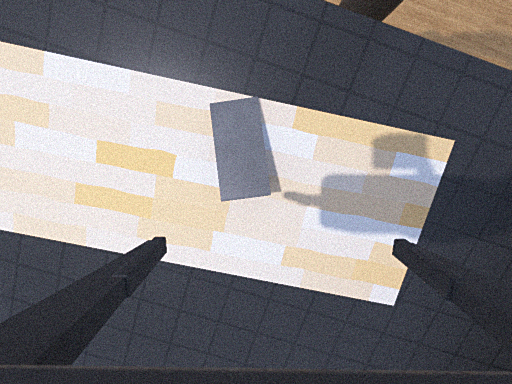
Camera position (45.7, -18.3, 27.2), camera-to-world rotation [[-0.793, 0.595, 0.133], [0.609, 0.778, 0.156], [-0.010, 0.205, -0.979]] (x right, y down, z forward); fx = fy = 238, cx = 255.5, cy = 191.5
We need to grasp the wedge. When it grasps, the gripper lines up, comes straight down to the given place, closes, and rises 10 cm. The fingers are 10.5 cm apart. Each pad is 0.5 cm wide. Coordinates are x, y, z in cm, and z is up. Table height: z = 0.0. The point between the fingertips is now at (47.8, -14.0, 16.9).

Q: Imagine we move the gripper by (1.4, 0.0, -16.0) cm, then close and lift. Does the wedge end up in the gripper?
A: No.

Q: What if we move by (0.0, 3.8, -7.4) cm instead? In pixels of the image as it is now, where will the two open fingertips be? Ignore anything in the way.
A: (233, 241) and (366, 242)

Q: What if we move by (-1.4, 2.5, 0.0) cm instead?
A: (223, 266) and (445, 268)

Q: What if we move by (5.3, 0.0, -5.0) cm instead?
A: (136, 257) and (286, 258)

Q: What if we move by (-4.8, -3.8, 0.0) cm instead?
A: (192, 111) and (445, 112)
